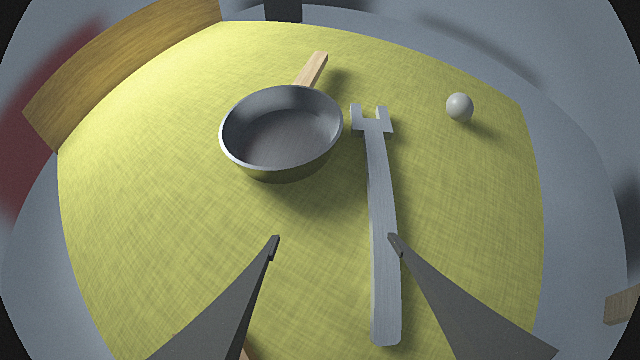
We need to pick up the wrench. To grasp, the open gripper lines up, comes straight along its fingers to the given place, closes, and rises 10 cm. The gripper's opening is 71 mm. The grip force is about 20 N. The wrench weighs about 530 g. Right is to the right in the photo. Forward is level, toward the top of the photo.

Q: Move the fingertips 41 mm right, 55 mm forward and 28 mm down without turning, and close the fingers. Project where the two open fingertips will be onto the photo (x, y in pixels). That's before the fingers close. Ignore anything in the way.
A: (336, 186) and (411, 185)

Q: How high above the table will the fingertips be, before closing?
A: 6 mm

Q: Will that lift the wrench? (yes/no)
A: yes
